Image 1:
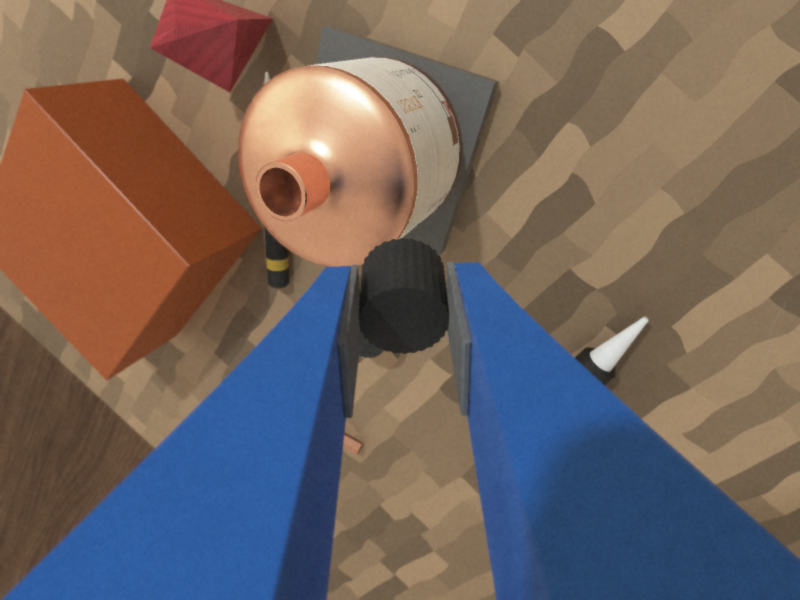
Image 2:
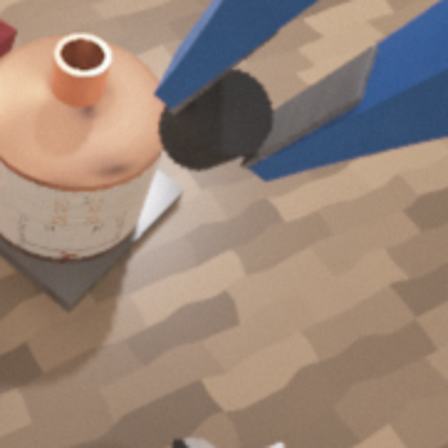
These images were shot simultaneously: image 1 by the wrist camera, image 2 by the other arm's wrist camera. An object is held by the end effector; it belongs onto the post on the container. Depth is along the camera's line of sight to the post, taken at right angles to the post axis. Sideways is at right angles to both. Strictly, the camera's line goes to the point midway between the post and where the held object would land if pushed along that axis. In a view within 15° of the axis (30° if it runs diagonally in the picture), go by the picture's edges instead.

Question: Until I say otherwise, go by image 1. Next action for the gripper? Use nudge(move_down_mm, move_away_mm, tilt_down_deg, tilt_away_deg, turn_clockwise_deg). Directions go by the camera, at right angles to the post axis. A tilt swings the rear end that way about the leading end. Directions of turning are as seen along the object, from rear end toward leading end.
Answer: nudge(-36.5, 23.6, -26, 11, 0)

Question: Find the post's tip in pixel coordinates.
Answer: [280, 192]

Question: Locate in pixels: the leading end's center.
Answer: [402, 271]

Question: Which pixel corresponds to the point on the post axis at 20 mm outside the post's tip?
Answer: [236, 212]

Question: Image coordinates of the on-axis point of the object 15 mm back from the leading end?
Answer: [403, 309]

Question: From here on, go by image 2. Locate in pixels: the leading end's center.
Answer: [194, 131]

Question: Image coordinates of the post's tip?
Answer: [82, 54]

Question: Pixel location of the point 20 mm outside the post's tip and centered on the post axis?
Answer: [91, 0]

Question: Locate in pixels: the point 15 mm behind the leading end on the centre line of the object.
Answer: [224, 116]

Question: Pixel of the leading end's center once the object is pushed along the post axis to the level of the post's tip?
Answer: [189, 143]

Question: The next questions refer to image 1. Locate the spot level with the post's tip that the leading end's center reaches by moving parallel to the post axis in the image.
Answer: [410, 264]

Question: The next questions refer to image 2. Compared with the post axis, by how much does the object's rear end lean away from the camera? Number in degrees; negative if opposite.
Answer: -20

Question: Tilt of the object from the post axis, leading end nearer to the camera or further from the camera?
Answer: Further
